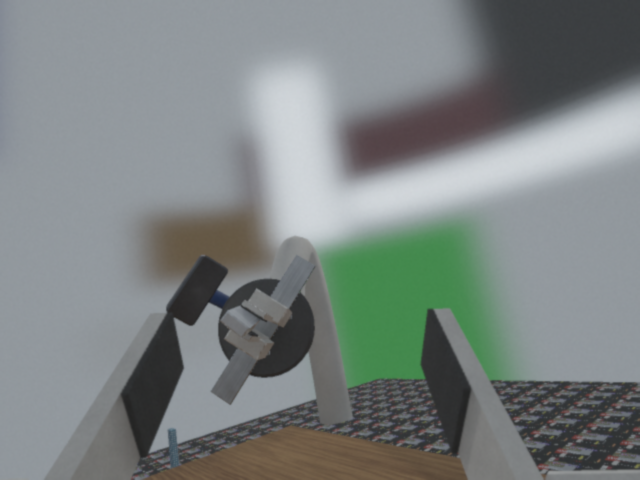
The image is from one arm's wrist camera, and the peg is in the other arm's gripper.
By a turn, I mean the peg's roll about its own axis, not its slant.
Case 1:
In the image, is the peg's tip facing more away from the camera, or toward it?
Toward
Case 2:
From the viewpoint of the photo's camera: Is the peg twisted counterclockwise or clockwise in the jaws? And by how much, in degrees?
Clockwise, 6°
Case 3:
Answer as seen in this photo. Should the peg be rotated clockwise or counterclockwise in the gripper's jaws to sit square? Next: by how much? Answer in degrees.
Counterclockwise, 6°
